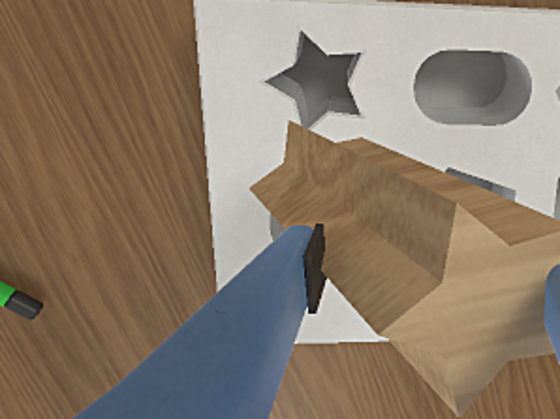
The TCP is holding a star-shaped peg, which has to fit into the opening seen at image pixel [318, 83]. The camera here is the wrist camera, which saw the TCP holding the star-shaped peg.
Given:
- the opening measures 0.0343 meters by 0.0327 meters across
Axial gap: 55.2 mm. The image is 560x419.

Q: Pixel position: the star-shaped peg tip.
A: (314, 180)

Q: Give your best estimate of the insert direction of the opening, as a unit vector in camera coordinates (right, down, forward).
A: [-0.13, -0.37, 0.92]

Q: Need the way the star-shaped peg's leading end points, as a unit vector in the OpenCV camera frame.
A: [-0.43, -0.29, 0.86]

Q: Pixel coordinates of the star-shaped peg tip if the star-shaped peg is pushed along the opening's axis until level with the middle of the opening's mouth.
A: (320, 137)

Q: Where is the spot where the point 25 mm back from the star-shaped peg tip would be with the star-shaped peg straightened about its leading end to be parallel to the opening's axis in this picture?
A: (310, 208)

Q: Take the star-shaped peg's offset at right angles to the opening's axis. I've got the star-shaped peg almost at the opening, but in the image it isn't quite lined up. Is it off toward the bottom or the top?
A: bottom

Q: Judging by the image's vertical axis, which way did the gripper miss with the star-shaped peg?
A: Down

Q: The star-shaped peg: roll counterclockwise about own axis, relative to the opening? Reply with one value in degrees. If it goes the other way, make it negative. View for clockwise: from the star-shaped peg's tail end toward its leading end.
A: 3

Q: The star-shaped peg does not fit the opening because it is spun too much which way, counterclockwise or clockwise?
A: counterclockwise

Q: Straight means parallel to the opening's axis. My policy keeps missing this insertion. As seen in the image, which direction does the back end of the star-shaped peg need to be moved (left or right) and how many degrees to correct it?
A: Left, 18 degrees

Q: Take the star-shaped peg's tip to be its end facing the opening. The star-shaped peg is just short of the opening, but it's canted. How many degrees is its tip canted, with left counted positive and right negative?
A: +18°

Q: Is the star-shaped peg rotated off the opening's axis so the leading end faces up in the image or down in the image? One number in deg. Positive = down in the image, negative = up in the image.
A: 3
